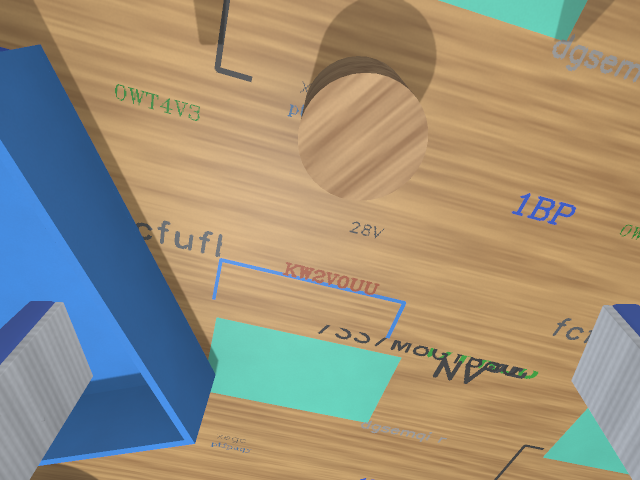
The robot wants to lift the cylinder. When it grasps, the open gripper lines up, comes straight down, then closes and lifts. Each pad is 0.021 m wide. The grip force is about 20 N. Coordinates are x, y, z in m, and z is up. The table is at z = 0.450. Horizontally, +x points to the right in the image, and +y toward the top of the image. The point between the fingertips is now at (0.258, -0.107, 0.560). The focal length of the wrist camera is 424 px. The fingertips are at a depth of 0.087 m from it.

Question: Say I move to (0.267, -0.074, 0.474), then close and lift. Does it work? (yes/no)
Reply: yes
